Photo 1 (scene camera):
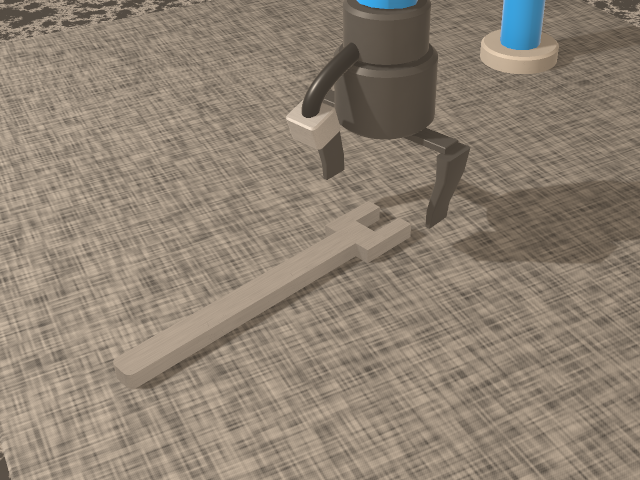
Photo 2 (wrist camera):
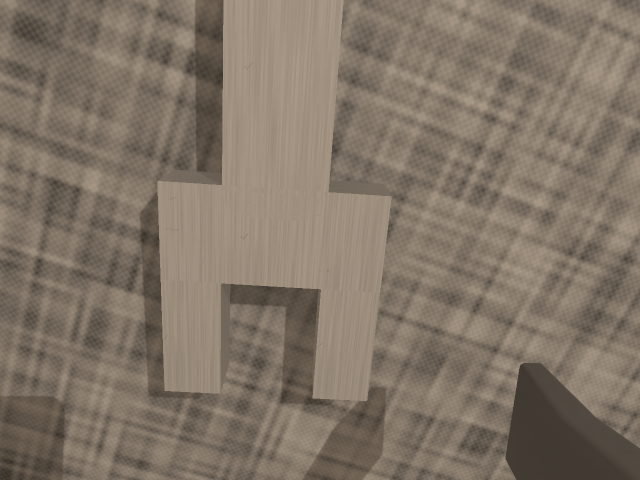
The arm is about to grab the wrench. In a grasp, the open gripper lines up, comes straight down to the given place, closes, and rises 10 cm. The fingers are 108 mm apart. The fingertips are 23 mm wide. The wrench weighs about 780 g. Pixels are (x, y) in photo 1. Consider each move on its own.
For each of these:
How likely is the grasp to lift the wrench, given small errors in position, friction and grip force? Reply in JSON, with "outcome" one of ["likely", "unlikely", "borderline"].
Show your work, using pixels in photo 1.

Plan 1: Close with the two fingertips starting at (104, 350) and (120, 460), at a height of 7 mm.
Way in: clear.
The fingers overlap it by 6 mm from their tips.
They only catch its edge, so the first finger pushes it aside.
Answer: {"outcome": "unlikely"}

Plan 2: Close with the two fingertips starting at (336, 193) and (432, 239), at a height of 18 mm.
Way in: clear.
Between the pads: nothing. They close 4 mm short of it.
Answer: {"outcome": "unlikely"}
